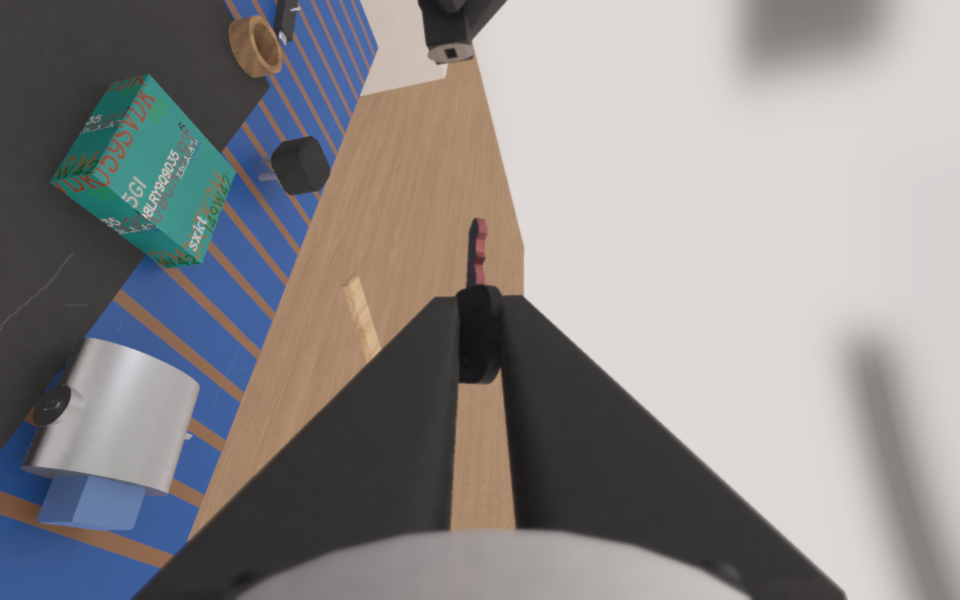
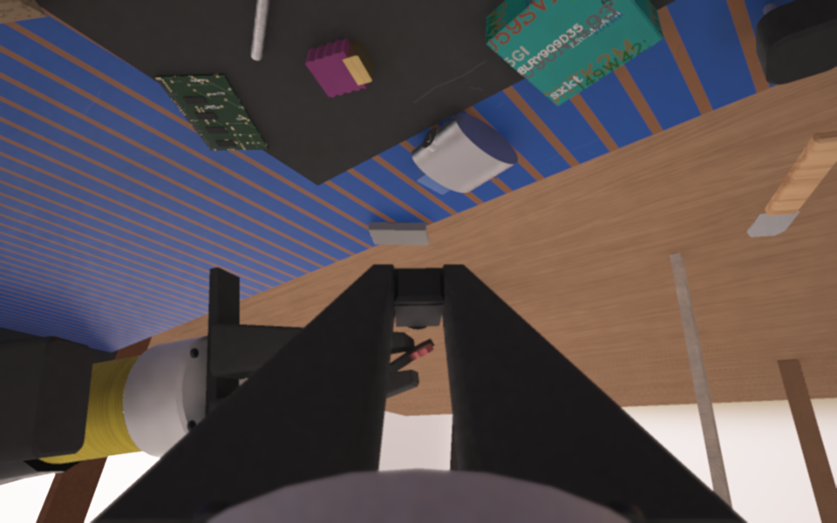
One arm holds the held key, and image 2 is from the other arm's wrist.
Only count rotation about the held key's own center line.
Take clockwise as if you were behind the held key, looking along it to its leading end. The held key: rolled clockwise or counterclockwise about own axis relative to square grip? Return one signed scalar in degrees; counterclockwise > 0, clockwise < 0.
-27.7
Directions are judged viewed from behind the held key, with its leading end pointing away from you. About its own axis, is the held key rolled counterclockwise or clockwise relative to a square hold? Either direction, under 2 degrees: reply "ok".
Clockwise
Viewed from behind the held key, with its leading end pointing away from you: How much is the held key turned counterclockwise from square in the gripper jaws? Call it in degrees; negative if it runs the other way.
-27.7
